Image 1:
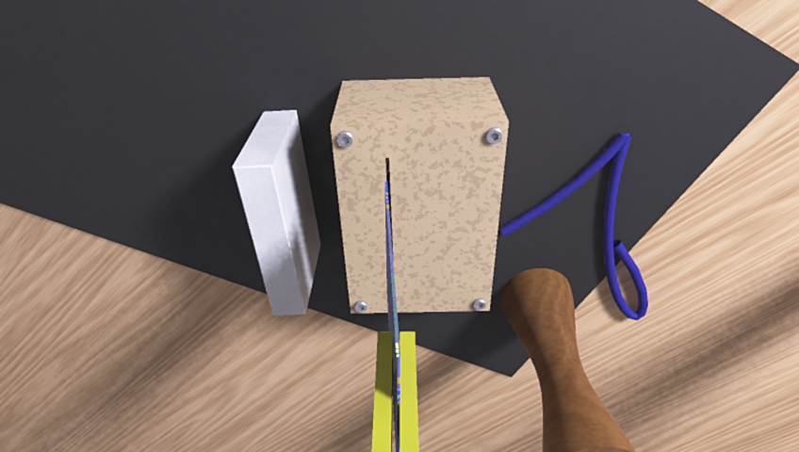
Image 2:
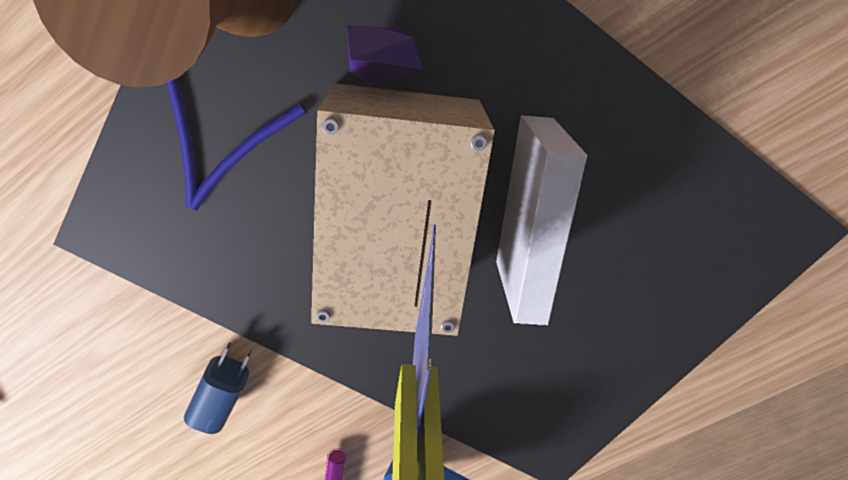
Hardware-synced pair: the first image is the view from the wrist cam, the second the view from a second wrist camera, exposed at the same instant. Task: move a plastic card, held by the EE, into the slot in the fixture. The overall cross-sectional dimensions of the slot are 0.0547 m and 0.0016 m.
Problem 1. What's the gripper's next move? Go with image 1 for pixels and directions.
Swing the plastic card's back end 3° left, pivoting on its leading end. Move the plastic card 0.09 cm right and 0.10 cm away from the camera. Then guide it straight in.
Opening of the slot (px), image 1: [389, 213]
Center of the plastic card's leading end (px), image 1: [386, 238]
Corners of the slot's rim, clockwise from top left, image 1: [385, 159], [389, 159], [393, 260], [390, 260]
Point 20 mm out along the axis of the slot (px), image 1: [388, 239]
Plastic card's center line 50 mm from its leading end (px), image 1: [392, 327]
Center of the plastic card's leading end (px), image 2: [425, 282]
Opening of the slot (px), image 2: [422, 256]
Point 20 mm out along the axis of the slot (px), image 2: [423, 279]
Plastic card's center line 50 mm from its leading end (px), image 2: [420, 360]
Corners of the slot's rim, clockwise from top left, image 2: [427, 201], [431, 201], [417, 305], [414, 305]
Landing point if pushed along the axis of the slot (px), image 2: [424, 258]
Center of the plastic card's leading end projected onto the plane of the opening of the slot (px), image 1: [387, 211]

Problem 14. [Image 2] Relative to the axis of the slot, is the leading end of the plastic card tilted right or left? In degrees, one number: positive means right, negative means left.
3

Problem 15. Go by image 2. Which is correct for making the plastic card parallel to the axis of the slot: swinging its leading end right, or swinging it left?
Left
